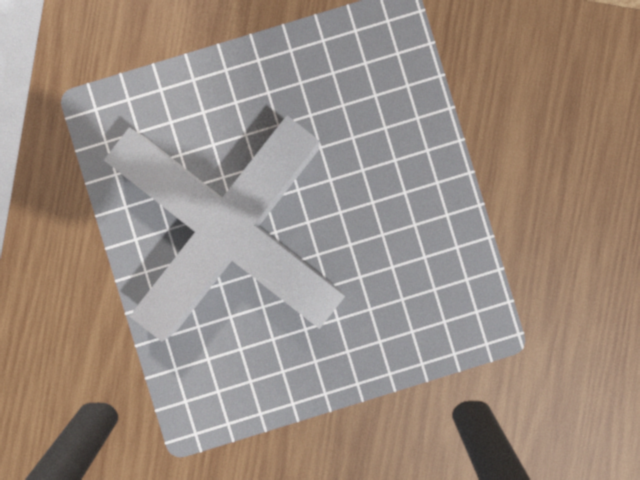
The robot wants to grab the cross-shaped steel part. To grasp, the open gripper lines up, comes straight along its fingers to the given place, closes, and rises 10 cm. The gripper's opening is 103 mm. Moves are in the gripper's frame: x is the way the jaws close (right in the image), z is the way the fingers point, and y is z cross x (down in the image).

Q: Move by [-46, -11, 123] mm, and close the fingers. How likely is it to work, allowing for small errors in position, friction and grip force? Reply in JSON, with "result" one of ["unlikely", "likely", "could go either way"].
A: {"result": "unlikely"}
